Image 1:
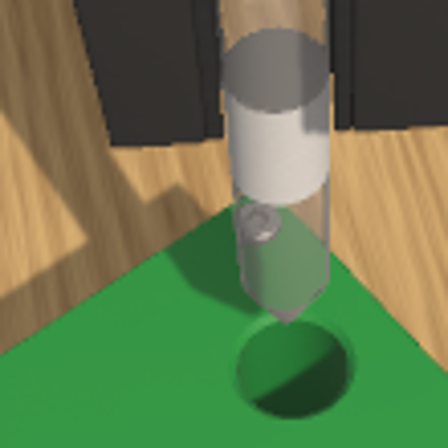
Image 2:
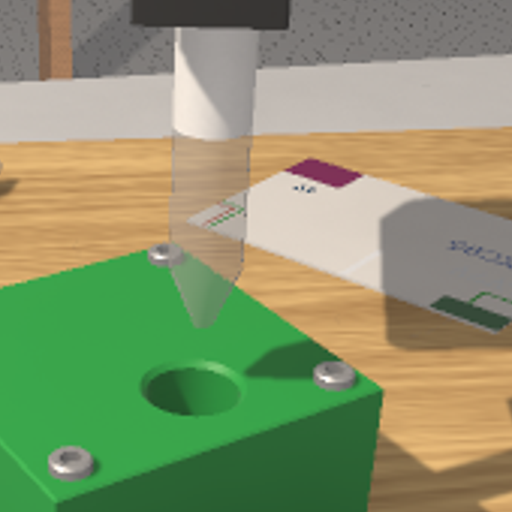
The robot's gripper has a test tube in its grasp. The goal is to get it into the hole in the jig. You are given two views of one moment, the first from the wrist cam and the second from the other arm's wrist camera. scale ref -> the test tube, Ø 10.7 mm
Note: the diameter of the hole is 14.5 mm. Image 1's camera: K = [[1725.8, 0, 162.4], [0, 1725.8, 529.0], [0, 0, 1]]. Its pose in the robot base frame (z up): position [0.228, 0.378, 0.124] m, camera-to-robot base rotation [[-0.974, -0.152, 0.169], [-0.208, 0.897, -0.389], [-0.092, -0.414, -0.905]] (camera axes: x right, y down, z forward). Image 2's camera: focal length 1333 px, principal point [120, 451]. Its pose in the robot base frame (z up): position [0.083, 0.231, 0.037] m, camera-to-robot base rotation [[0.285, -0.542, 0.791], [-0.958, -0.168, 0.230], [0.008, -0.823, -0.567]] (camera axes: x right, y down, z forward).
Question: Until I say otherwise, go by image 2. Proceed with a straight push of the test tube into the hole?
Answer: Yes. It's lined up and straight, so push it straight in.
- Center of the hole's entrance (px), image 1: [292, 364]
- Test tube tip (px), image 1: [286, 313]
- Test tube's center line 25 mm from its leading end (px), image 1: [281, 194]
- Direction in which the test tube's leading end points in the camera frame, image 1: [0.09, 0.41, 0.91]
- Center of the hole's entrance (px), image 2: [193, 387]
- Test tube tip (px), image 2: [202, 324]
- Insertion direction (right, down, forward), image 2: [-0.01, 0.82, 0.57]
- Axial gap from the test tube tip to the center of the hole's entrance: 10.7 mm
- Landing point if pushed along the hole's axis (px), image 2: [199, 386]
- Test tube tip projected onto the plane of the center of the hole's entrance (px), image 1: [289, 357]
